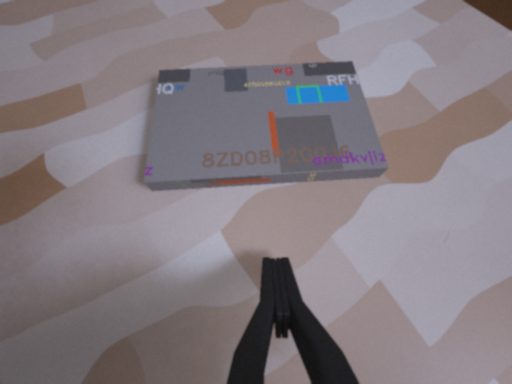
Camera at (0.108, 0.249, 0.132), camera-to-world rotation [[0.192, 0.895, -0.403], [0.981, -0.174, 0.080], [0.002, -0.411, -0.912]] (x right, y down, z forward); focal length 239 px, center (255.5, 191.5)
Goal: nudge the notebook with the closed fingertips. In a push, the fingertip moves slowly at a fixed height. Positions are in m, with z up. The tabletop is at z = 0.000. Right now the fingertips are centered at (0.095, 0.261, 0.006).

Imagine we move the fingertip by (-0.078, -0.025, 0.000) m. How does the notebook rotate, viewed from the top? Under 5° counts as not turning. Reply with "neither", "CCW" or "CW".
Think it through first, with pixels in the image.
The push goes from (275, 267) to (207, 148).
In the image, it goes mostly up.
The center of mass is at (261, 120).
The push's line passes left of the center of mass.
Pushing up, left of the center of mass, turns it clockwise.
Answer: CW
